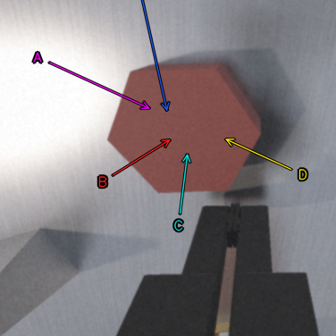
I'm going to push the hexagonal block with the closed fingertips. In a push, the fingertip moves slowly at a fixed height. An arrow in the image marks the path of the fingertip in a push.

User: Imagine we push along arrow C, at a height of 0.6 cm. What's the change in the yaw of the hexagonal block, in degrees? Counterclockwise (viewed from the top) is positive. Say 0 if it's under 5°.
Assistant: 0
